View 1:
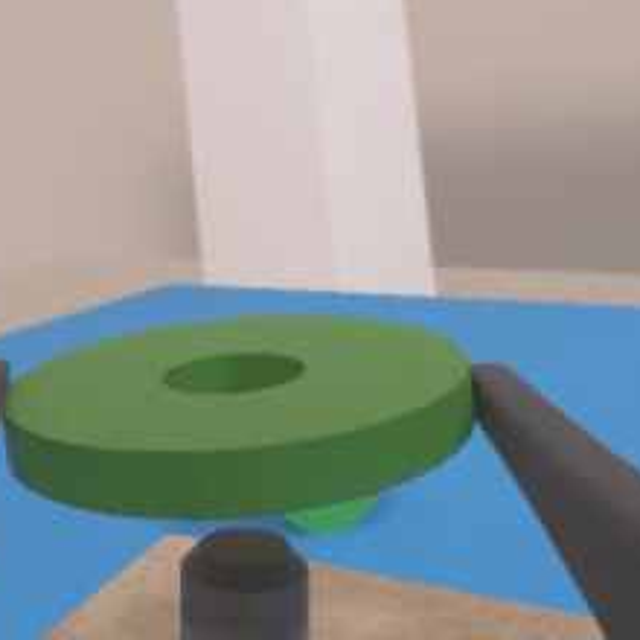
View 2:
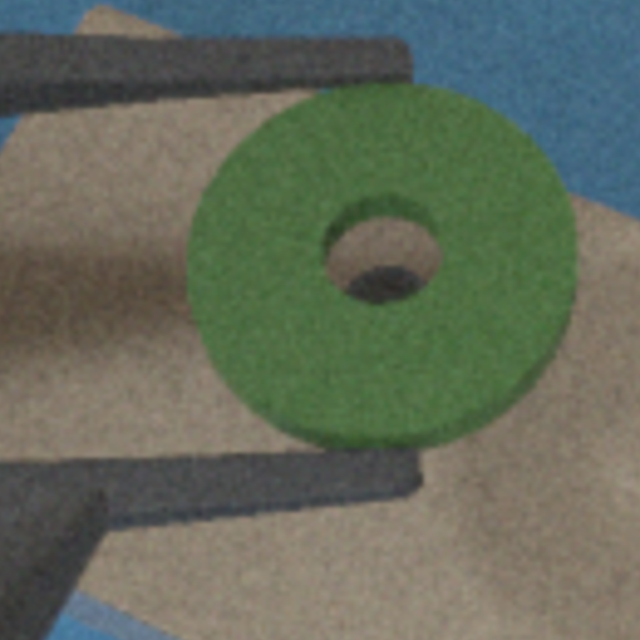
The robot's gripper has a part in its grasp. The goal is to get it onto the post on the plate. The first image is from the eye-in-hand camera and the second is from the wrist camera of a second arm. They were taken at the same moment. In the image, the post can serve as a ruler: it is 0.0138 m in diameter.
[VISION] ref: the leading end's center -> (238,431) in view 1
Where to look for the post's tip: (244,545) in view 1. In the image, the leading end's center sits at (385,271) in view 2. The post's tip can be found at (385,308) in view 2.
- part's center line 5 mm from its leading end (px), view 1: (234,385)
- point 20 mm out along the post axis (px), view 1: (244,357)
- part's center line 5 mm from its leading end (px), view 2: (383,253)
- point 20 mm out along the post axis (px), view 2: (374,251)
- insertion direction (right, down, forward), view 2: [0.03, 0.54, 0.84]
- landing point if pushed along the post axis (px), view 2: (391,304)
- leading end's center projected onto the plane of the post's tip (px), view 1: (238,542)
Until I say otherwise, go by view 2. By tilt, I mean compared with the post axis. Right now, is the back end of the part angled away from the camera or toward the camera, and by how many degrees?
Away from the camera, 6 degrees
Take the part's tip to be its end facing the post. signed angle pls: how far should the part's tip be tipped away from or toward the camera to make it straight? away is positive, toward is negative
+6°
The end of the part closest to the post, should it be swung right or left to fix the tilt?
It should be swung right.
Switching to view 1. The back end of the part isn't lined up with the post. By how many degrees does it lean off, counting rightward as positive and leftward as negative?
-6°
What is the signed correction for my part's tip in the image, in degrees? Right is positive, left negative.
-6°
